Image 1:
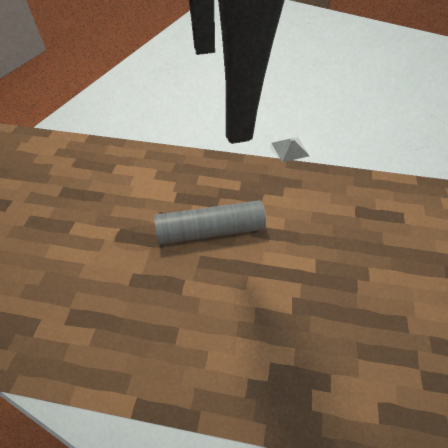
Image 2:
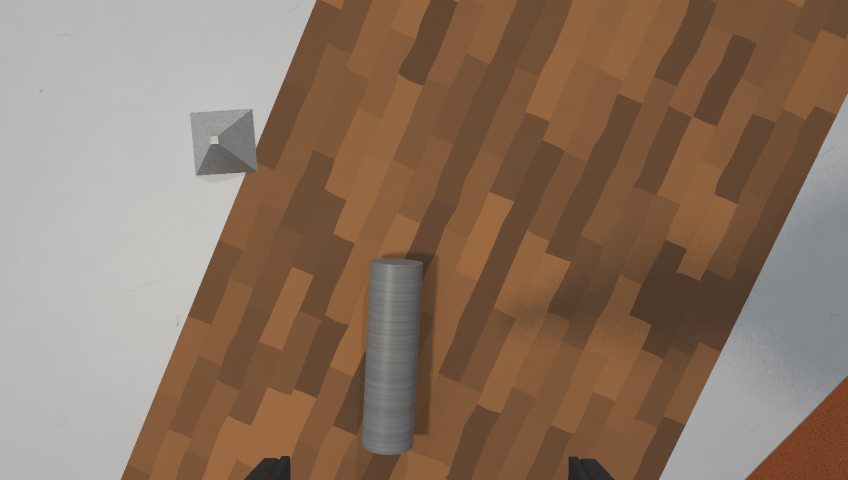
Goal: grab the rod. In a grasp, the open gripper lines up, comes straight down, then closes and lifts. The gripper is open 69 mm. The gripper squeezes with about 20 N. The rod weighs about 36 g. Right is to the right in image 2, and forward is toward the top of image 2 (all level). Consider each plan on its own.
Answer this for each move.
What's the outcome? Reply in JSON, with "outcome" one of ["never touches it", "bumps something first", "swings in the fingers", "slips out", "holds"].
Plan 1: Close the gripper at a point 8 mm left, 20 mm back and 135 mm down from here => {"outcome": "holds"}
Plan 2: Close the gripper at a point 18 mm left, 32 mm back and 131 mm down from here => {"outcome": "holds"}
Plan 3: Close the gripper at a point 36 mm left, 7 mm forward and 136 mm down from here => {"outcome": "holds"}
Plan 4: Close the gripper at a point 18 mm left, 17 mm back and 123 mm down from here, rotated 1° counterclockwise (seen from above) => {"outcome": "slips out"}
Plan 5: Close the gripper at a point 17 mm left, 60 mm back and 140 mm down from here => {"outcome": "never touches it"}
